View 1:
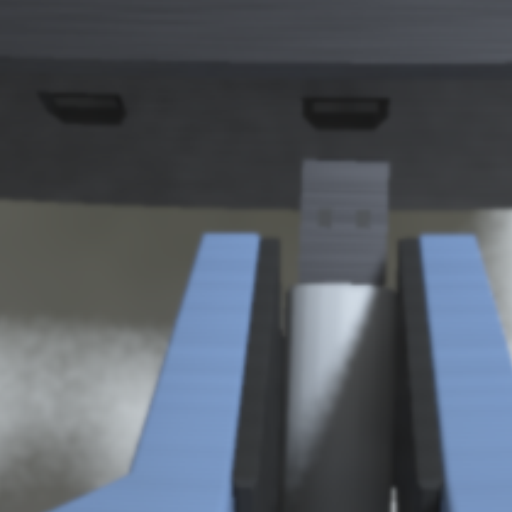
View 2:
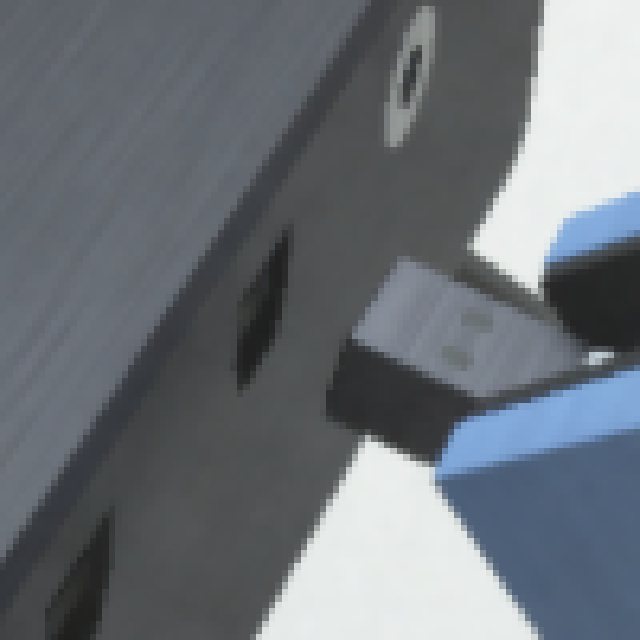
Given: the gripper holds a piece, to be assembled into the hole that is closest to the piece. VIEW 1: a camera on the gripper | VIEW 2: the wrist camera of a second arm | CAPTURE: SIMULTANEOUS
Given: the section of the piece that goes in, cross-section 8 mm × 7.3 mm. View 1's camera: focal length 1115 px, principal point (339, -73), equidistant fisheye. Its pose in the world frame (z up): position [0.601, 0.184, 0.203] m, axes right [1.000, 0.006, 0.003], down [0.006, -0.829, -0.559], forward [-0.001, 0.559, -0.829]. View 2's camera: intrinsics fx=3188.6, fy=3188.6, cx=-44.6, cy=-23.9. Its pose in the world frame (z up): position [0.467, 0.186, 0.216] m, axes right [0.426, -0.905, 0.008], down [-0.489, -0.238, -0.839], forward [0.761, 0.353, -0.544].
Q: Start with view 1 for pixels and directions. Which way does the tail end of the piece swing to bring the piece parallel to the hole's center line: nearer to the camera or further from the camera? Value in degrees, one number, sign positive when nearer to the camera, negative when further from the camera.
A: 10
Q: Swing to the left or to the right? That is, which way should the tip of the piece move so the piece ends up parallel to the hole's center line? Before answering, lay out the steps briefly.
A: Tip at (345, 166)
30 mm back along its center line: (335, 476)
If it were straight, that would be at (344, 476)
The difference has a component of 9.0 px to the left
At about 11.13 px/mm, that's 9.0 / 11.13 = 0.8 mm
Its tail end leans asin(0.8 / 30) = 2° that way, so its tip points to the right
=> left
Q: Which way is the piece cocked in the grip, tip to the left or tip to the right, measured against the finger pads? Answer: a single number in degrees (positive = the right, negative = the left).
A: 1
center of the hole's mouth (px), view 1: (345, 114)
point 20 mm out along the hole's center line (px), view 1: (344, 310)
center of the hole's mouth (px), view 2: (262, 314)
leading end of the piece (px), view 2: (355, 341)
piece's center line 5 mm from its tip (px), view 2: (437, 380)
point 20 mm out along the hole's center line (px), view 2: (608, 416)
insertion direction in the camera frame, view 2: [-0.90, -0.24, 0.35]
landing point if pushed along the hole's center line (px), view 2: (262, 314)
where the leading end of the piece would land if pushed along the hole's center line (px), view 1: (346, 114)
